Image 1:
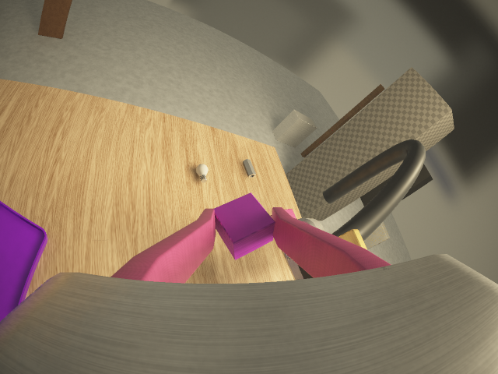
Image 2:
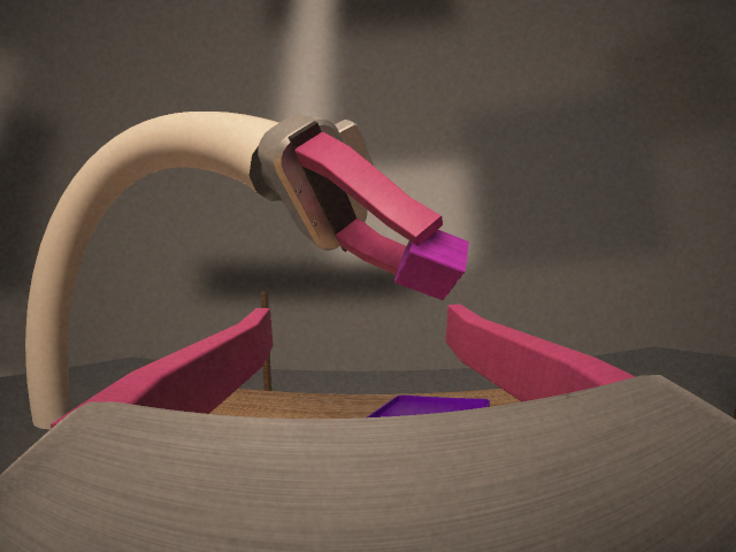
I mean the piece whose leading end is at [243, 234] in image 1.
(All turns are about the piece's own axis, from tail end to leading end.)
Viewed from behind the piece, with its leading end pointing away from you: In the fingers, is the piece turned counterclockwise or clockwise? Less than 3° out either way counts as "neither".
Counterclockwise
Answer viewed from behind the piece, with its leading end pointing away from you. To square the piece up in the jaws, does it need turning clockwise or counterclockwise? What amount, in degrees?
27.4° clockwise
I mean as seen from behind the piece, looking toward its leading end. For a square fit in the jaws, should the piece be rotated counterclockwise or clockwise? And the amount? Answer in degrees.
27.4° clockwise
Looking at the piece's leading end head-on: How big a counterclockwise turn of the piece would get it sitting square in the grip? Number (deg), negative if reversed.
+27.4
